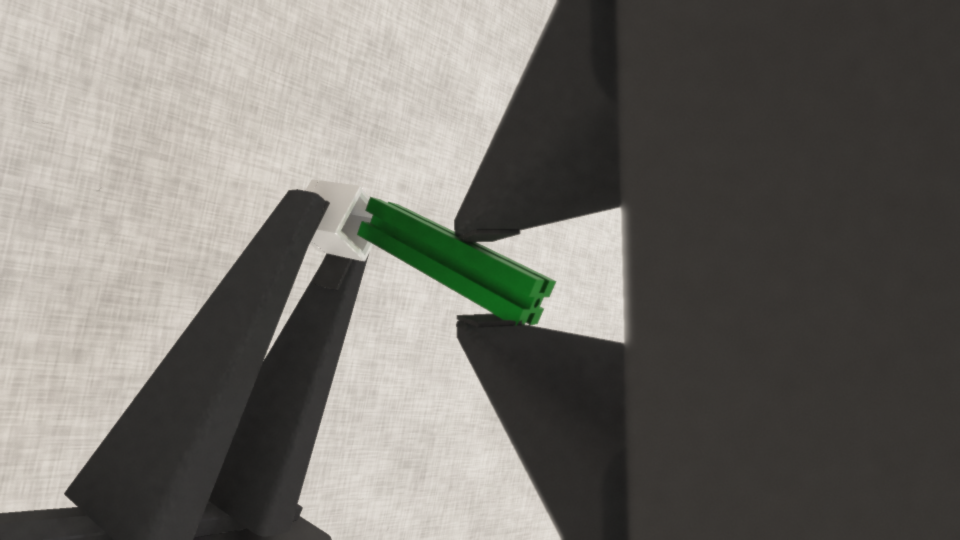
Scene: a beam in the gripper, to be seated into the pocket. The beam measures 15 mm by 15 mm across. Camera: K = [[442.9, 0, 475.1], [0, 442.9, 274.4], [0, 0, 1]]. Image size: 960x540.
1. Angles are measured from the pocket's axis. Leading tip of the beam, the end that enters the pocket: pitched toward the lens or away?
Away
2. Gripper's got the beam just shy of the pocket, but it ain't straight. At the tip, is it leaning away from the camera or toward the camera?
Away
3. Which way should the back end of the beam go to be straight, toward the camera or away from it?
Away from the camera, by 8°.
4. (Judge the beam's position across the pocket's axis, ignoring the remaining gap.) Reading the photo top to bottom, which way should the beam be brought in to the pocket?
Toward the bottom
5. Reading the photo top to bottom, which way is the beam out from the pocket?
Toward the top
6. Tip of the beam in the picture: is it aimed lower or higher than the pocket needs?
higher
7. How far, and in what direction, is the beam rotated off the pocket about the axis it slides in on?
27 degrees counterclockwise
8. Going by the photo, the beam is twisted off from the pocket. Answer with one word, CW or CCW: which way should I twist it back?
CW
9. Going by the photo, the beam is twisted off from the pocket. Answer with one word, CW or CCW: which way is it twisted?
CCW
